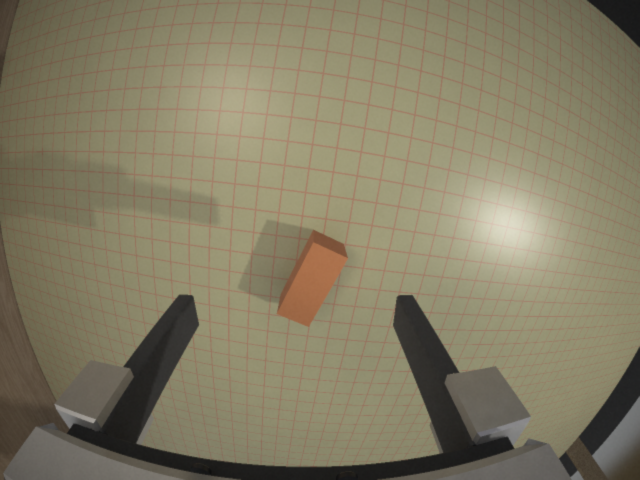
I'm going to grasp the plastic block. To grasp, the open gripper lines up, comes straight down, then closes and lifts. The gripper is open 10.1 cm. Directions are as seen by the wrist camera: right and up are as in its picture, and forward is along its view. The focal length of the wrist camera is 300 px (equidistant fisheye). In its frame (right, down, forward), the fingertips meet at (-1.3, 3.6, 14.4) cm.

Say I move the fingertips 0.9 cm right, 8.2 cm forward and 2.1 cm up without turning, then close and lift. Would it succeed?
Yes

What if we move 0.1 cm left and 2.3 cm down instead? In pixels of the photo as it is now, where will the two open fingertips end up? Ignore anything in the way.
(198, 350) and (389, 352)

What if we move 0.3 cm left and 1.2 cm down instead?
(194, 331) and (388, 332)
